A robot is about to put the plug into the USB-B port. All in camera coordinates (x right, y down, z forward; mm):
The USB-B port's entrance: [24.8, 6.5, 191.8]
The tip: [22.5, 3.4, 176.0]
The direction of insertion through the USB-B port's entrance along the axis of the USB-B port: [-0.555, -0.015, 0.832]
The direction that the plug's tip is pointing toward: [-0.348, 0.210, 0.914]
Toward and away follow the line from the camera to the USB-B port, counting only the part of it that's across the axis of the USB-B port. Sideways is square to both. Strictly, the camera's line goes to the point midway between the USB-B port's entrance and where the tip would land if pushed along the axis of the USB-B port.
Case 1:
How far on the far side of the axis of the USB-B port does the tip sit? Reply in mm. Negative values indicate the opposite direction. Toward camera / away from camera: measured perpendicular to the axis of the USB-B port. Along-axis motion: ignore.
-10.8
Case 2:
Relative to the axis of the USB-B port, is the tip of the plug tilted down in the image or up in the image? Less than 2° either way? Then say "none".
Down
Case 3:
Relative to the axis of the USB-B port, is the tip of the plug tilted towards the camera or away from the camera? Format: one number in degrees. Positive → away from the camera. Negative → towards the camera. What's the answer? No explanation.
14
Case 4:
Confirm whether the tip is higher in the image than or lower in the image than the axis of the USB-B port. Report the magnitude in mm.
Higher, 2.6 mm
